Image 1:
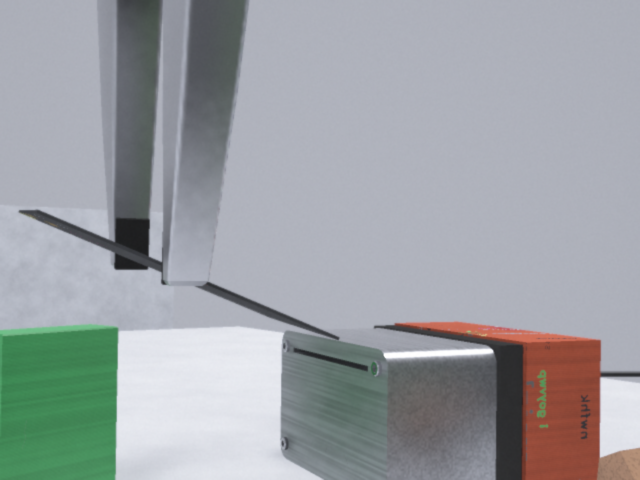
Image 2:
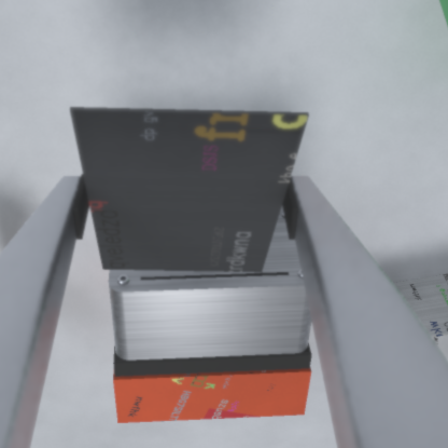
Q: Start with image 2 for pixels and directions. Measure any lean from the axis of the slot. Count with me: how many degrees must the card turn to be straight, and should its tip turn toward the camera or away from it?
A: 22 degrees, toward the camera.
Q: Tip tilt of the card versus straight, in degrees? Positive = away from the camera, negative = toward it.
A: +22°
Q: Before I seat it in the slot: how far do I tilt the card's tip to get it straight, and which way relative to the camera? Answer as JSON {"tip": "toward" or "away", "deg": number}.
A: {"tip": "toward", "deg": 22}
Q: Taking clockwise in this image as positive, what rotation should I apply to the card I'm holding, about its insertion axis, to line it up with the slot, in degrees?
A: -3°
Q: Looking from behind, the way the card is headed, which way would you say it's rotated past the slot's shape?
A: Clockwise.
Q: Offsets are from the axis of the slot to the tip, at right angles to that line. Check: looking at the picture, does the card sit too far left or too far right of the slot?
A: Too far left
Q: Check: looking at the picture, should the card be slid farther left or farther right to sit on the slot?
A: Farther right
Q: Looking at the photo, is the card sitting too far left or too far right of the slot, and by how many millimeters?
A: Too far left, 12 mm
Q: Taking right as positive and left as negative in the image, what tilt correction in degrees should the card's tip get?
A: 2°
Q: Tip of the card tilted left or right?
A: Left
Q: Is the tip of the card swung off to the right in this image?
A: No.
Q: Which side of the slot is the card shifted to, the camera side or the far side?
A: The camera side, 12 mm.
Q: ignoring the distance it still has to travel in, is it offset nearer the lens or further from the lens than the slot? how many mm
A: nearer the lens, 12 mm
